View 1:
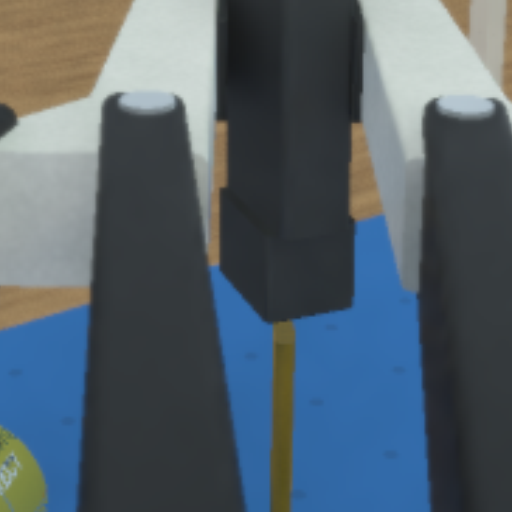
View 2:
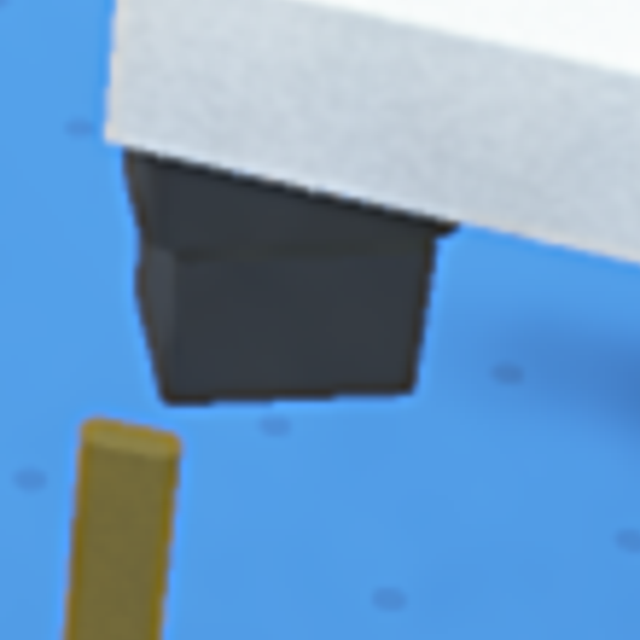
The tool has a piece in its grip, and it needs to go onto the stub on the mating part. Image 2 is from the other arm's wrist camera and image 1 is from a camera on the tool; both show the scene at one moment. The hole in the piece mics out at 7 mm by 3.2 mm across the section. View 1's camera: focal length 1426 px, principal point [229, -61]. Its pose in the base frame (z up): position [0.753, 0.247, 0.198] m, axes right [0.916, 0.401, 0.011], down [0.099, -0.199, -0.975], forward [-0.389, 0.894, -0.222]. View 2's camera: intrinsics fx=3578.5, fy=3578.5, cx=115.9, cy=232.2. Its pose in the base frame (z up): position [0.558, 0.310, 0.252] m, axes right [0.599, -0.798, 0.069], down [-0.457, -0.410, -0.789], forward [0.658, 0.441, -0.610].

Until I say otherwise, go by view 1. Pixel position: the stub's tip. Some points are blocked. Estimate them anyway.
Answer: [284, 331]
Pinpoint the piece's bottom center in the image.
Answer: [284, 289]
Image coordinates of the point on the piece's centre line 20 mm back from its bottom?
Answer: [286, 129]
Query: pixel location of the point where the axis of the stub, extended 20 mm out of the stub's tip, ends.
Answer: [287, 182]
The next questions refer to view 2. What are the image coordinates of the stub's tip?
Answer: [131, 437]
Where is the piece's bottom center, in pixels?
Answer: [272, 342]
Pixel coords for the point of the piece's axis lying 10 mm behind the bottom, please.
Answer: [289, 206]
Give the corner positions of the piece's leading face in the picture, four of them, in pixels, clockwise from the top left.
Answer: [130, 286], [378, 275], [418, 399], [160, 411]
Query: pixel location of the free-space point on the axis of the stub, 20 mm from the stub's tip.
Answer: [156, 171]
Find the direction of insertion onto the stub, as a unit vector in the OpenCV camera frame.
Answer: [-0.07, 0.79, 0.61]
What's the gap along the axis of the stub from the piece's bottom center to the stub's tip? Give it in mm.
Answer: 9.8 mm
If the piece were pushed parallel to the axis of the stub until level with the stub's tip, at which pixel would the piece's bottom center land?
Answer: [256, 467]
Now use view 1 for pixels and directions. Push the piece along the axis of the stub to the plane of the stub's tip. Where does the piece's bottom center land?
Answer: [283, 363]
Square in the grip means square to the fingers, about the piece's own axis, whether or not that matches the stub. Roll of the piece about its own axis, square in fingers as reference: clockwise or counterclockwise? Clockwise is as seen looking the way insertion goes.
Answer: Counterclockwise
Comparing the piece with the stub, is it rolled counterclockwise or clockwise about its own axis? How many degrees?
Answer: 22.3° counterclockwise
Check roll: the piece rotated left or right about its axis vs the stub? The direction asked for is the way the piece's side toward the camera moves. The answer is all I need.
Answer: Right
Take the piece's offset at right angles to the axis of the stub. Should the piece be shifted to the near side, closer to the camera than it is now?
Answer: No
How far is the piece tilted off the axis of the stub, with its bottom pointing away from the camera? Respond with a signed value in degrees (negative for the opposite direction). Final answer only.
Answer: 0.1
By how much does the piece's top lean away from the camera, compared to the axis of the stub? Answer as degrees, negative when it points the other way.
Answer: -0.1
